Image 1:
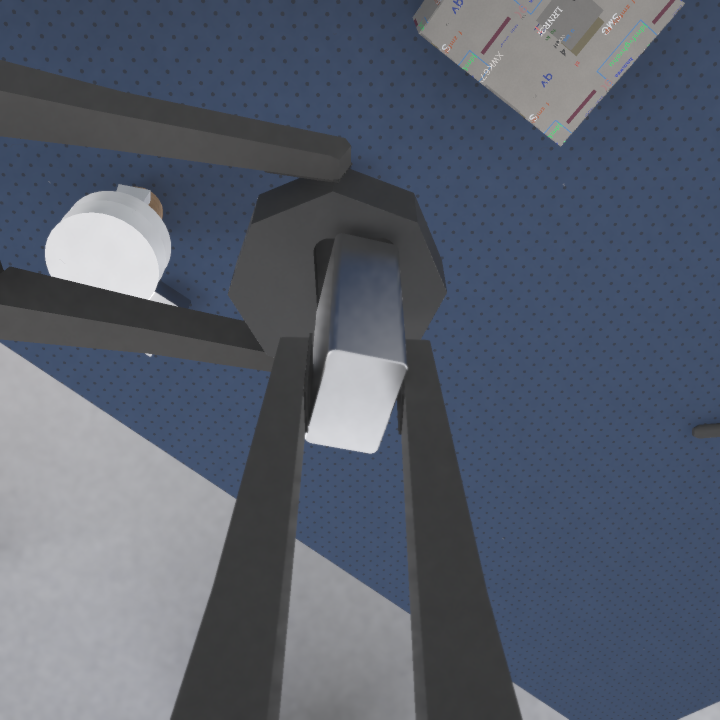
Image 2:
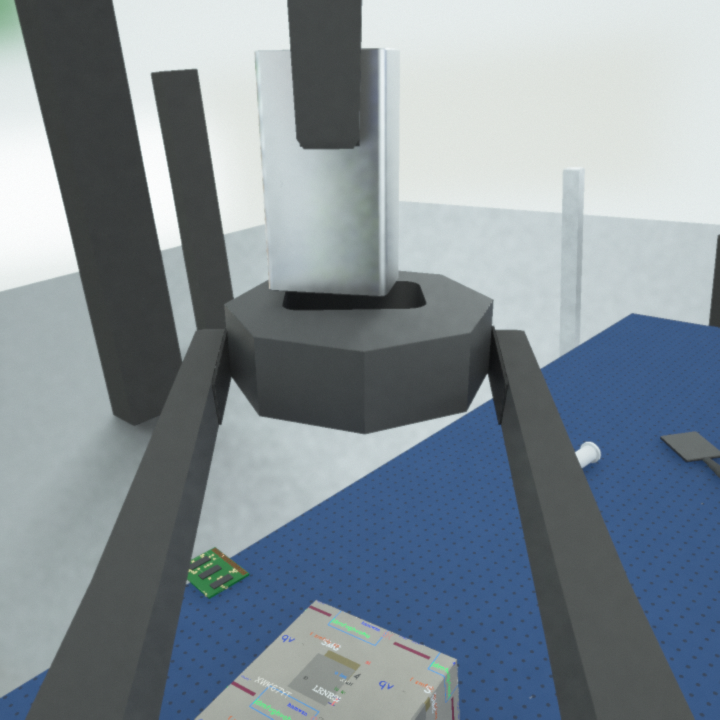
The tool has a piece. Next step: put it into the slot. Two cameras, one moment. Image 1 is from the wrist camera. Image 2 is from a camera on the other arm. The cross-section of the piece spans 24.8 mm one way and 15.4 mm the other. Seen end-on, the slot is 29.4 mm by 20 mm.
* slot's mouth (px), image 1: (355, 290)
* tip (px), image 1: (356, 282)
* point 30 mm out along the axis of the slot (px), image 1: (354, 365)
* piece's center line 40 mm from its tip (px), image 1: (354, 388)
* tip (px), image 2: (335, 283)
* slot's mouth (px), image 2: (353, 294)
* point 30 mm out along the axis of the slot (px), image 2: (352, 147)
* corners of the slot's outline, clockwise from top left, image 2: (287, 282), (418, 280), (428, 308), (280, 310)
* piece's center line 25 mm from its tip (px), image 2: (331, 161)
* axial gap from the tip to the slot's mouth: 2.5 mm
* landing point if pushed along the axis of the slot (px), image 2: (335, 294)
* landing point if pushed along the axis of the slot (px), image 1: (356, 276)

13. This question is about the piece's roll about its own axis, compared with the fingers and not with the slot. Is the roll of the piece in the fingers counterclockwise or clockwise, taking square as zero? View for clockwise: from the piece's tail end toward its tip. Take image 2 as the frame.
clockwise

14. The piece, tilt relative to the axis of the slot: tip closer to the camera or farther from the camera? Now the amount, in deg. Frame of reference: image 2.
0 degrees

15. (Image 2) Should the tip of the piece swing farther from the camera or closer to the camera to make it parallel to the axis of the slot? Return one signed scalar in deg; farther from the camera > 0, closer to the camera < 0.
0

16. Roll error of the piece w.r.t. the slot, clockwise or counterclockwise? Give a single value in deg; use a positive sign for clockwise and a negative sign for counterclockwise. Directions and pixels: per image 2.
15

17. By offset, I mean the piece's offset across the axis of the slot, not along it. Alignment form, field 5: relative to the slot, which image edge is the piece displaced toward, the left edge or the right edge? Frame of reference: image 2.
Left edge
